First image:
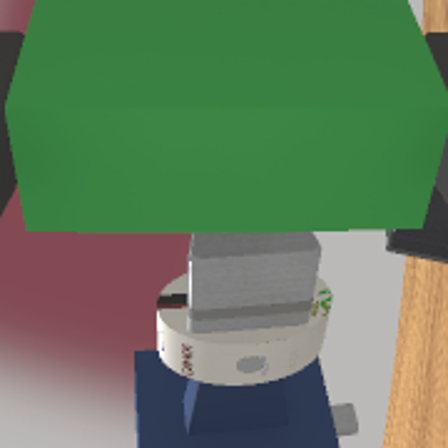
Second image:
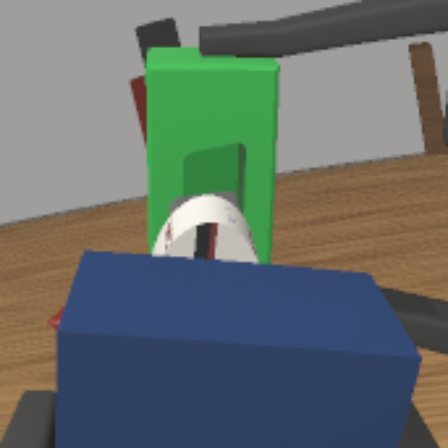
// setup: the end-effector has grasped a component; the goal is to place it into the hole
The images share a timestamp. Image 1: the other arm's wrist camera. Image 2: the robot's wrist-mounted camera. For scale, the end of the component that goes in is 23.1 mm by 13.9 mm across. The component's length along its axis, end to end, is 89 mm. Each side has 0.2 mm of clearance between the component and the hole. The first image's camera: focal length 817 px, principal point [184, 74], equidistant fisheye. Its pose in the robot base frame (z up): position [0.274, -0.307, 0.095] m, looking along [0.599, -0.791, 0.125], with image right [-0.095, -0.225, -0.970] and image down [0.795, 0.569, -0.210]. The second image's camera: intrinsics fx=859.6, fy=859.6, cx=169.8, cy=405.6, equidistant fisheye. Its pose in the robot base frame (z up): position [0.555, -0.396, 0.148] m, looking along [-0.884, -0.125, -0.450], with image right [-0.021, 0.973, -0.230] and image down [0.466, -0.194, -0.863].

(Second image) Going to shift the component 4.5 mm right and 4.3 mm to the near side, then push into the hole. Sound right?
No. Twist the component 5° counterclockwise, as seen from its back end. Then make that move, and slide it straight in.
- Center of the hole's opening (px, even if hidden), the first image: [228, 171]
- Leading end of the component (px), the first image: [251, 226]
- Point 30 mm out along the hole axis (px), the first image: [222, 292]
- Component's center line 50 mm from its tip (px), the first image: [237, 382]
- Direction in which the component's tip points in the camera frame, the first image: [0.00, -0.81, -0.58]
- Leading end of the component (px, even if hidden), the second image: [199, 237]
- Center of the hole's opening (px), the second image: [214, 191]
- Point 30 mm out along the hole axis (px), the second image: [221, 240]
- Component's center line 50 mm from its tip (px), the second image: [208, 353]
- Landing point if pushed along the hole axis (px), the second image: [196, 210]
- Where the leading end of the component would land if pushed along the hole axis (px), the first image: [257, 154]
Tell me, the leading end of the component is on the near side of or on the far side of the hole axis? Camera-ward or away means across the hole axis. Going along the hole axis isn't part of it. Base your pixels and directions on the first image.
Far side
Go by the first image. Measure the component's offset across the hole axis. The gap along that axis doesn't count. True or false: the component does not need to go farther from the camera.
True
